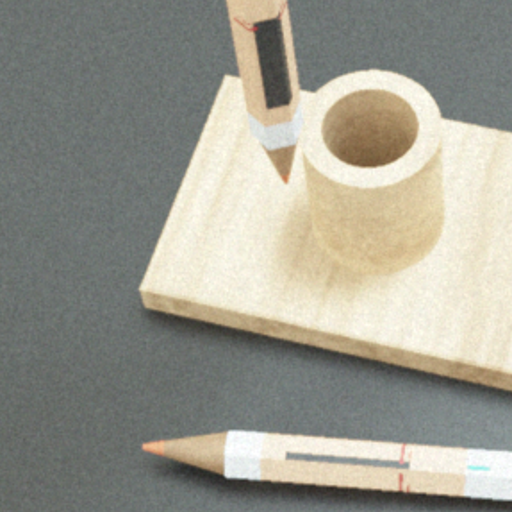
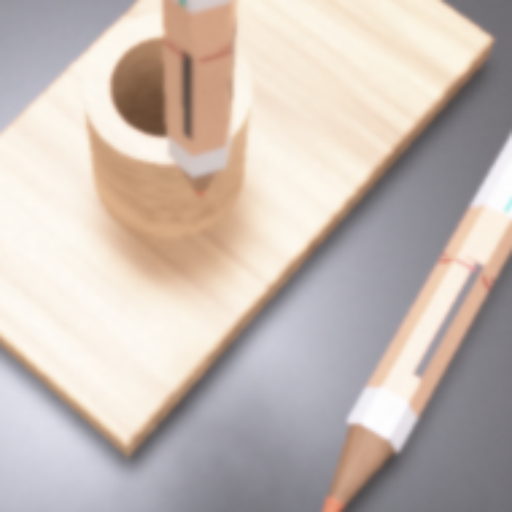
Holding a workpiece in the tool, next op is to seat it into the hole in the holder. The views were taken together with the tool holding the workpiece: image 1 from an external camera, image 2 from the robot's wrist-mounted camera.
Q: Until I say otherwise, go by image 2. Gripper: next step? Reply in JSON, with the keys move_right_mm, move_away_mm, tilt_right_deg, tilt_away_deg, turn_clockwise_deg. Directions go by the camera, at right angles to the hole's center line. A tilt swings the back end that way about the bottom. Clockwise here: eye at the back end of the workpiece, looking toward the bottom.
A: {"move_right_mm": -4.6, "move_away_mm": 17.4, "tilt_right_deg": 1, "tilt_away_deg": 0, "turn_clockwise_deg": 0}
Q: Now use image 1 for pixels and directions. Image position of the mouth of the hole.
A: (370,127)
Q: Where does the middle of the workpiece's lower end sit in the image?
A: (286,182)
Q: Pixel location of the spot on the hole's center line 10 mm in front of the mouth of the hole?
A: (366,92)
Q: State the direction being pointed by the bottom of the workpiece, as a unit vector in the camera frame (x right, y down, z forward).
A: [0.07, 0.54, 0.84]
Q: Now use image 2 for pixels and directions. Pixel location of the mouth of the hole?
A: (167,86)
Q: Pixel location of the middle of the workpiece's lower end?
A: (200,194)
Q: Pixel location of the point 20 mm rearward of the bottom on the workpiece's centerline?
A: (200,129)
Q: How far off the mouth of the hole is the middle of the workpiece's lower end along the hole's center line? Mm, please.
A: 1 mm
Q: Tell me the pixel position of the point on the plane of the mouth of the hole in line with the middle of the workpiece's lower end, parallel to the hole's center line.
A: (199,198)
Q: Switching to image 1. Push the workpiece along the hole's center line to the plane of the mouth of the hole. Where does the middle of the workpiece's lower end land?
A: (286,186)
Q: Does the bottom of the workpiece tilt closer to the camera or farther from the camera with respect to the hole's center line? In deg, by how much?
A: 1° closer
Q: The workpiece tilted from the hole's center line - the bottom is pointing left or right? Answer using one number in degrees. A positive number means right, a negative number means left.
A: 0
